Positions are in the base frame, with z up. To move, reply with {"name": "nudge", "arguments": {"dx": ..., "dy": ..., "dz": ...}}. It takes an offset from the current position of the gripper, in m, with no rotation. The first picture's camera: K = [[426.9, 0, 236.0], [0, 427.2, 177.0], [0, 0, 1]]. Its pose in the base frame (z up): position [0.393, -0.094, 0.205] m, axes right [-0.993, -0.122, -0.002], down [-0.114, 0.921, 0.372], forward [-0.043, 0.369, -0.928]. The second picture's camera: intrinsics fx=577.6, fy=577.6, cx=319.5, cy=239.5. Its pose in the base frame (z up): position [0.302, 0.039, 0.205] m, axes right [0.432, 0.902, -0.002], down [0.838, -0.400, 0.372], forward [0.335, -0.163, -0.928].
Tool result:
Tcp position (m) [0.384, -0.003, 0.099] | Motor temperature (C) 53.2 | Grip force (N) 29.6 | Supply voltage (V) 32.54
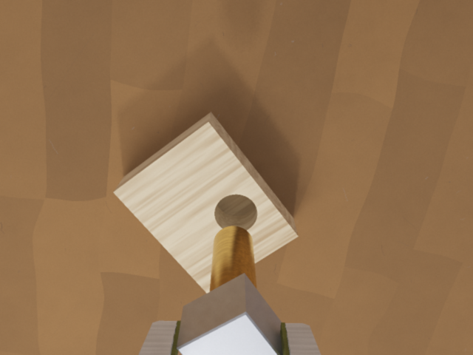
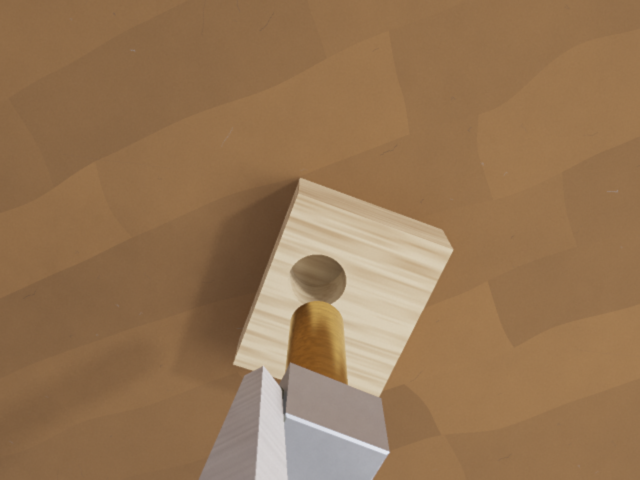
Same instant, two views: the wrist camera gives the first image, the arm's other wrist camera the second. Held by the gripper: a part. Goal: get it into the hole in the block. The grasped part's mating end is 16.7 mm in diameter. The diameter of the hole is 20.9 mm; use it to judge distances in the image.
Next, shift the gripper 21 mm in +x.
{"name": "nudge", "arguments": {"dx": 0.021, "dy": 0.000, "dz": 0.000}}
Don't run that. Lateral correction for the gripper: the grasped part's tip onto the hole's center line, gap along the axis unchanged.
{"name": "nudge", "arguments": {"dx": -0.001, "dy": 0.000, "dz": 0.000}}
